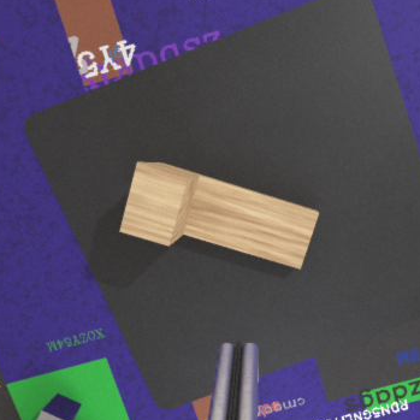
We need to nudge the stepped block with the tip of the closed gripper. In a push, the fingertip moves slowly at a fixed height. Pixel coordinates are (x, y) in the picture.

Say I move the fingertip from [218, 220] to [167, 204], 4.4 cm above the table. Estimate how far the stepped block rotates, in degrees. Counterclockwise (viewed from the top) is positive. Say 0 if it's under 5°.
0
